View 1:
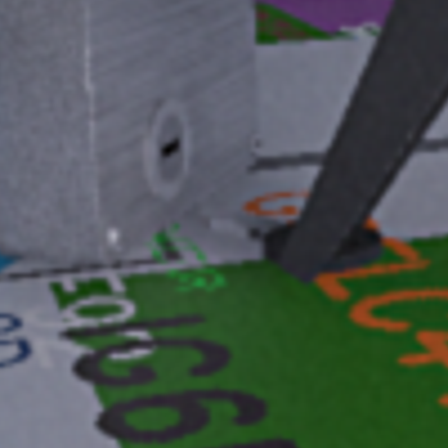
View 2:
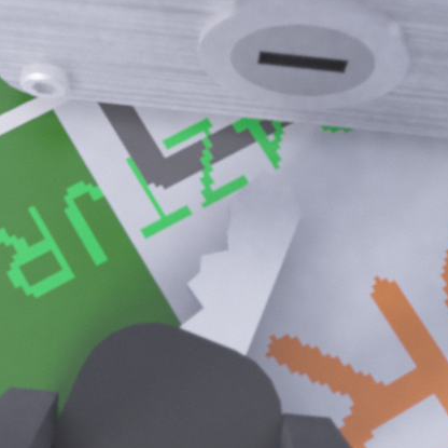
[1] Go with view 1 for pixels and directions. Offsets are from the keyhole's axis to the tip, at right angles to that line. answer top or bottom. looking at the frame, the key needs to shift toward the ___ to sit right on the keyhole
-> top
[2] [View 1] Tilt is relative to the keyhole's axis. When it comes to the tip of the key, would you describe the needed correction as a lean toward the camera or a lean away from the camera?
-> Toward
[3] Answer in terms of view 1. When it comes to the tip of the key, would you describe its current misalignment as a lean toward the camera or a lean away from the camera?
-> Away
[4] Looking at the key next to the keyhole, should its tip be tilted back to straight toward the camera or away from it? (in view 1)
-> Its tip should be tilted back toward the camera.
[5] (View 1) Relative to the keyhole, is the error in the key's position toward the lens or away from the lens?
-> Away from the lens
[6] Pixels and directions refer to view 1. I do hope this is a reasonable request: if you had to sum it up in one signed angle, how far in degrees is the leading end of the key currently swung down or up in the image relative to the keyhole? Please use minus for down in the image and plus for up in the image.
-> +8°
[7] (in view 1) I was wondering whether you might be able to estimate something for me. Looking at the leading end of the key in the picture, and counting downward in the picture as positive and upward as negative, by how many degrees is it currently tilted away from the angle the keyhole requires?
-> -8°
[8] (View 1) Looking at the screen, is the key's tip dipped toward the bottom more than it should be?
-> No
